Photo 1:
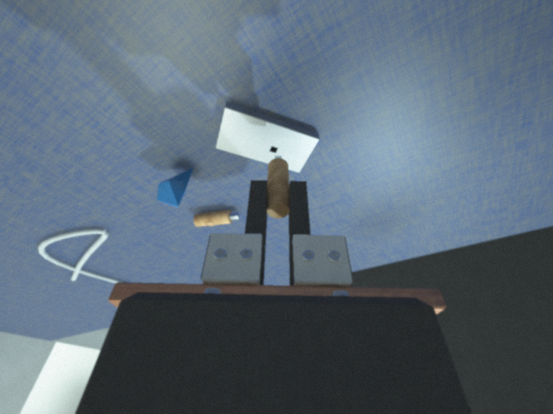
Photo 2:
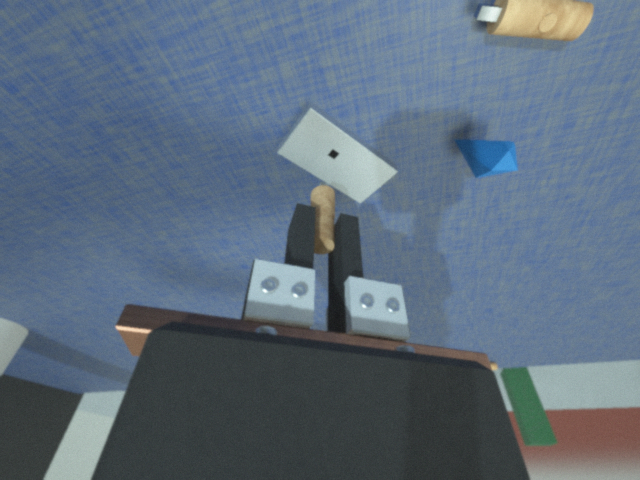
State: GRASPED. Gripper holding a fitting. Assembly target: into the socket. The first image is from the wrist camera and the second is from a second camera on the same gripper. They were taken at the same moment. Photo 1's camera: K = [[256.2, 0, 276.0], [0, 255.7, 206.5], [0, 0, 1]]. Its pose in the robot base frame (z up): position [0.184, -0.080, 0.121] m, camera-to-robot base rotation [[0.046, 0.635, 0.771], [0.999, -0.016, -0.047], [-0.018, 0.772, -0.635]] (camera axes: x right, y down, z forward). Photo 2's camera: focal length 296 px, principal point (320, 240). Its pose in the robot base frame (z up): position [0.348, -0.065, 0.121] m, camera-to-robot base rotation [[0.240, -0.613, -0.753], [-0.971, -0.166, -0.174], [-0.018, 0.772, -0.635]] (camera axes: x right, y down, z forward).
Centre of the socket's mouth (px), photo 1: (273, 149)
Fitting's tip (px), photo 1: (278, 158)
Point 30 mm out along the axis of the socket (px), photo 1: (272, 189)
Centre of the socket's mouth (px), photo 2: (333, 154)
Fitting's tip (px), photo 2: (323, 185)
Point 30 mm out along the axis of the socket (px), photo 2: (334, 200)
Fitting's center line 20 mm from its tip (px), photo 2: (322, 219)
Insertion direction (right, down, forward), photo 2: [0.02, -0.77, 0.64]
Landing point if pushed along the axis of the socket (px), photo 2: (323, 164)
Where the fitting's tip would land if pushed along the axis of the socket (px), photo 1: (278, 139)

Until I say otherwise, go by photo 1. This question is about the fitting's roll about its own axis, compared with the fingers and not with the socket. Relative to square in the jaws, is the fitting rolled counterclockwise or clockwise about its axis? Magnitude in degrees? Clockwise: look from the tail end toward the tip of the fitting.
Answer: Unclear from this view: somewhere between 5° clockwise and 30° counterclockwise. A closer look or another angle would help.

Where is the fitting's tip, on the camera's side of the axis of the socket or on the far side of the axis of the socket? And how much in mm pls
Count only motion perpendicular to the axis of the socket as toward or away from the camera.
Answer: 7 mm to the camera's side

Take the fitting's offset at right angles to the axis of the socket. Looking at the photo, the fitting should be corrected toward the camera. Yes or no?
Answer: No

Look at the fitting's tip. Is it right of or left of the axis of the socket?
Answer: Right

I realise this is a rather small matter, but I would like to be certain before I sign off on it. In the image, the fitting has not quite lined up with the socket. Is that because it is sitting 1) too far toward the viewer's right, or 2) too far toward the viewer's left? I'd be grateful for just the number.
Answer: 1

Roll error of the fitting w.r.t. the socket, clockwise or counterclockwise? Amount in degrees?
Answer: Unclear from this view: probably between 0° and 35° counterclockwise. A closer look or another angle would help.

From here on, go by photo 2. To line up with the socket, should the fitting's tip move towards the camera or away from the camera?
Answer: Towards
